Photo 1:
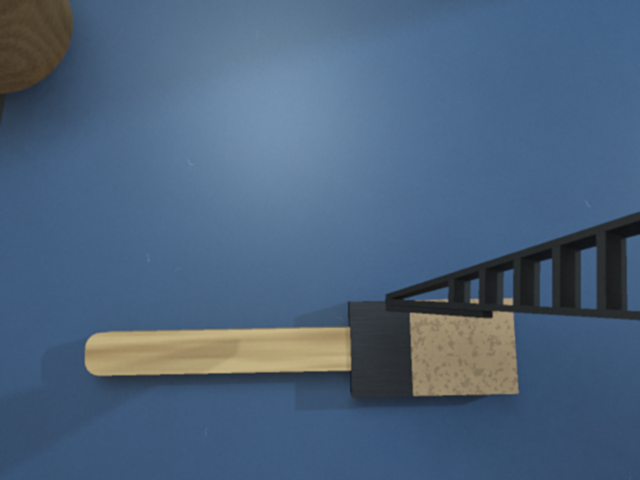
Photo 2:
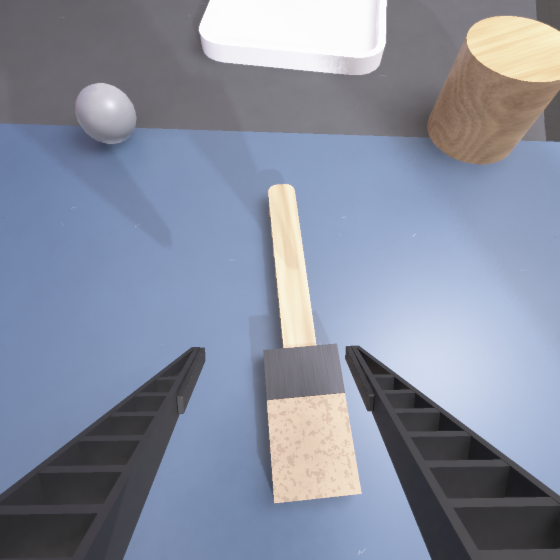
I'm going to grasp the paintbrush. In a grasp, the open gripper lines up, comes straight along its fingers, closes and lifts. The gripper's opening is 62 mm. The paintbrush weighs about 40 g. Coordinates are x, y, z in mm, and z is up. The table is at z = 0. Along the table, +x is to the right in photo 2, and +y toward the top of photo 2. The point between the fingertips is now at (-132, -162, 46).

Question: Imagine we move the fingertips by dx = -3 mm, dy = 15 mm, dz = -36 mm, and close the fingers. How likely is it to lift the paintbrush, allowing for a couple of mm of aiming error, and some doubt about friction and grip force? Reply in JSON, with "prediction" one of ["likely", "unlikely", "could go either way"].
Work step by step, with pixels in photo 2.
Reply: Open fingertips: (214, 343) and (326, 342)
Their height above the table: 10 mm
Way in: a finger hits the paintbrush at (331, 352).
Answer: {"prediction": "unlikely"}

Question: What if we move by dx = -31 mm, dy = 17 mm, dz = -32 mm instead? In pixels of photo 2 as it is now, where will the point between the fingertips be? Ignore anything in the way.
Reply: (219, 337)

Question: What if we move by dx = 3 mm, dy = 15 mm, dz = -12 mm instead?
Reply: (282, 328)

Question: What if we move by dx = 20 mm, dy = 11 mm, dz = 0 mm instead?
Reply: (318, 330)

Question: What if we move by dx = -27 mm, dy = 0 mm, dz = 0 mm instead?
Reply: (215, 352)

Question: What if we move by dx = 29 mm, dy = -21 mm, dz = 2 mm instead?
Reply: (345, 401)

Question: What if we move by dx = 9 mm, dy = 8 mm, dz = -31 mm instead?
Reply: (292, 353)
